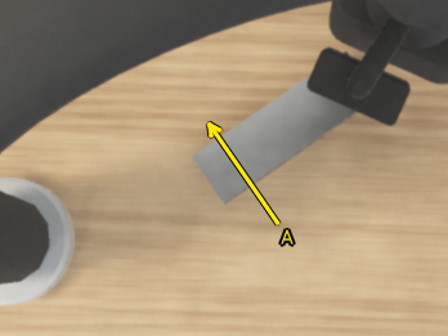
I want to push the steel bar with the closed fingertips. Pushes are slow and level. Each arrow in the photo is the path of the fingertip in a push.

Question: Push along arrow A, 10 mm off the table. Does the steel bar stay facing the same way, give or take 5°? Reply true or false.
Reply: false

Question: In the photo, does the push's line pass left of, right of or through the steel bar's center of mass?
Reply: Left of it

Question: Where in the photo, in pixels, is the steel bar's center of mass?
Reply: (285, 127)

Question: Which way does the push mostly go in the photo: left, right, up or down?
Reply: up
